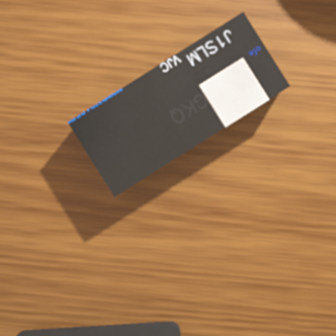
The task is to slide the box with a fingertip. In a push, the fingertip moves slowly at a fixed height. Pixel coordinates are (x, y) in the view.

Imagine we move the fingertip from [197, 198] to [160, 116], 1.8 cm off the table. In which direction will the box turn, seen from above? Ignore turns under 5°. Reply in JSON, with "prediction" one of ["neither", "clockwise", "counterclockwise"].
{"prediction": "clockwise"}

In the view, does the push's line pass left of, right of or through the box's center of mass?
Left of it

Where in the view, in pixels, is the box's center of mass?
[178, 105]

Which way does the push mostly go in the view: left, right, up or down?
up
